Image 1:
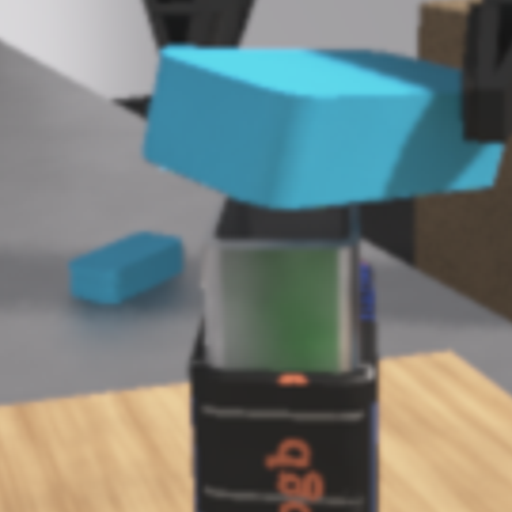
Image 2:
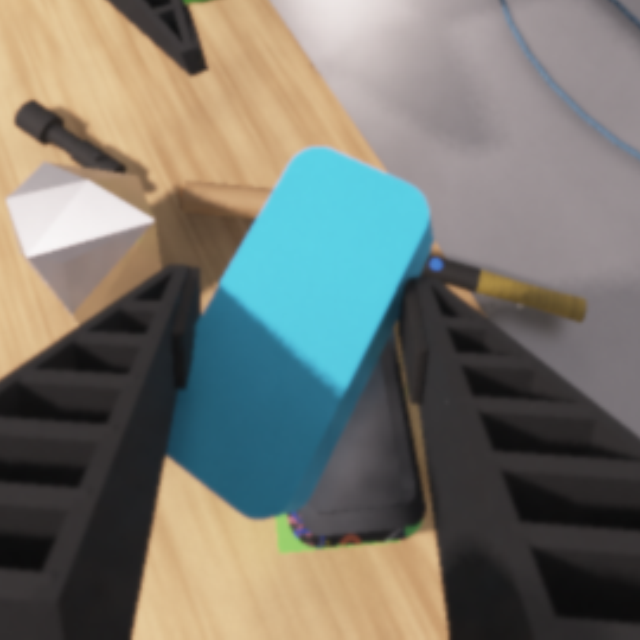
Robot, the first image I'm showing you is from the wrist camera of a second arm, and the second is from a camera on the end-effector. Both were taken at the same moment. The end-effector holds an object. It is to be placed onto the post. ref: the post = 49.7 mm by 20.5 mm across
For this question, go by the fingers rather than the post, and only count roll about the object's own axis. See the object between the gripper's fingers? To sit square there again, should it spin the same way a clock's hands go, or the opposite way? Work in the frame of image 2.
It should spin the opposite way to a clock's hands, by 28°.

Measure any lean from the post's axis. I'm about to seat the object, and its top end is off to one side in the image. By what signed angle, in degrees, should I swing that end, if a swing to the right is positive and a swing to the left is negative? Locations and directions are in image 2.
13°

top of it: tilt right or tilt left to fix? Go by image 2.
right

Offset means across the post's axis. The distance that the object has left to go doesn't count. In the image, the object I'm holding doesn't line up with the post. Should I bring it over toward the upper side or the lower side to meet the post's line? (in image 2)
lower

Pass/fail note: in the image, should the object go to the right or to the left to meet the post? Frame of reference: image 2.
To the right

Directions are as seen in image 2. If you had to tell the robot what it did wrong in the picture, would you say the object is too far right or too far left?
I'd say it's too far left.

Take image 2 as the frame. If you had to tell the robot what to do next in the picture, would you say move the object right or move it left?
I'd say move it right.

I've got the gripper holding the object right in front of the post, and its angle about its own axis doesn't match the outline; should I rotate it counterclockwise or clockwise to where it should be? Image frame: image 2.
Rotate it 37° counterclockwise.

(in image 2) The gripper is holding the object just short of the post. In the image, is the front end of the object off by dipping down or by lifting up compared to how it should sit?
up
